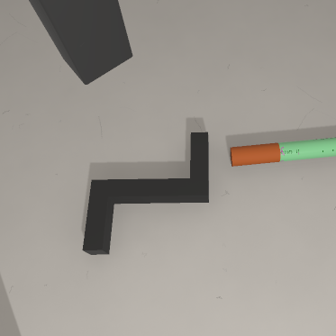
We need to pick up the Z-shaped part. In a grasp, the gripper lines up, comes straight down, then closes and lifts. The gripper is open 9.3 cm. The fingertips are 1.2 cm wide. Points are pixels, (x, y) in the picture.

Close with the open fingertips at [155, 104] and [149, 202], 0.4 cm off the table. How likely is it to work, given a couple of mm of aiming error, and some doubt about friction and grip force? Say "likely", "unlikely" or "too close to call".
too close to call
